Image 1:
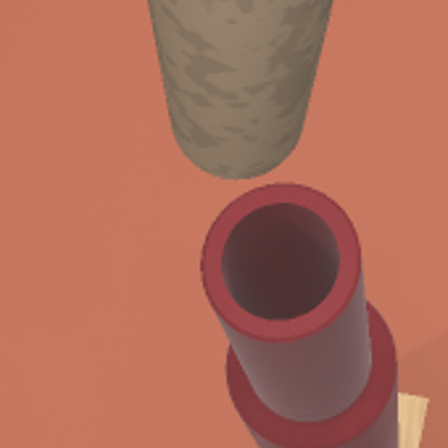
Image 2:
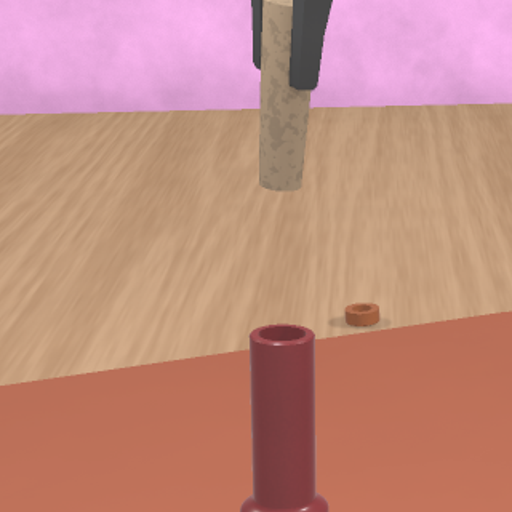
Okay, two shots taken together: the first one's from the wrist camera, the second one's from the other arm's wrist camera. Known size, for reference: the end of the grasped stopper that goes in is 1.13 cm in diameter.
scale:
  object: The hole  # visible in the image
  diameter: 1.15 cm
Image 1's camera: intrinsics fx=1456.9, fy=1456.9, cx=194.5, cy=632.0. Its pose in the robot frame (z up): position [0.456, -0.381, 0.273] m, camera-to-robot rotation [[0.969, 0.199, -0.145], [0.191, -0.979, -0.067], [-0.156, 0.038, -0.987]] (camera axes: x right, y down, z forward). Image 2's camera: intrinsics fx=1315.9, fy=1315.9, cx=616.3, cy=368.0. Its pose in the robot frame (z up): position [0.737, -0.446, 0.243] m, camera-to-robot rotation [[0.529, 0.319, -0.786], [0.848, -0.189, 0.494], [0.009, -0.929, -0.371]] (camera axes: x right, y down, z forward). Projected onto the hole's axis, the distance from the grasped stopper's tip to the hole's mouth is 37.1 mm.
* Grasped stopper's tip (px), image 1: (237, 113)
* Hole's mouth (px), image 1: (280, 261)
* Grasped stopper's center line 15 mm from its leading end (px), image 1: (239, 16)
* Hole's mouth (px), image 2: (282, 333)
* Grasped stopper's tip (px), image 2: (280, 184)
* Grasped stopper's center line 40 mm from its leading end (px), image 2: (289, 14)
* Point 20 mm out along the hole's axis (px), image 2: (281, 254)
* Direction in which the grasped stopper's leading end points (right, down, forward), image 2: [-0.16, 0.90, 0.41]
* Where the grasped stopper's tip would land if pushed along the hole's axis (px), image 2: (282, 333)
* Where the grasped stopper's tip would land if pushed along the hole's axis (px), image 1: (280, 261)
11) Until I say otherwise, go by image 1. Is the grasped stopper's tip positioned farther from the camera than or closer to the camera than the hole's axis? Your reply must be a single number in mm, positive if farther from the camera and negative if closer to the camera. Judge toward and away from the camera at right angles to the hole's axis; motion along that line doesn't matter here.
0.0
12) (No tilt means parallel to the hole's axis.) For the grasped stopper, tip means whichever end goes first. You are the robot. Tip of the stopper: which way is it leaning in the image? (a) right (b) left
b
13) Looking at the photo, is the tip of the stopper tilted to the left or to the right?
To the left.
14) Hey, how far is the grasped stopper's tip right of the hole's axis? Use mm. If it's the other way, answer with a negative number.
0.0
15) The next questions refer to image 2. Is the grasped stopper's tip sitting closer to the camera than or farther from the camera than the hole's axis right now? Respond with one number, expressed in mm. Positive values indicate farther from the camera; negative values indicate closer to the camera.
0.0
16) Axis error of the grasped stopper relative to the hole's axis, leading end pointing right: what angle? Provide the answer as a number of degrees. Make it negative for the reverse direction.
-4
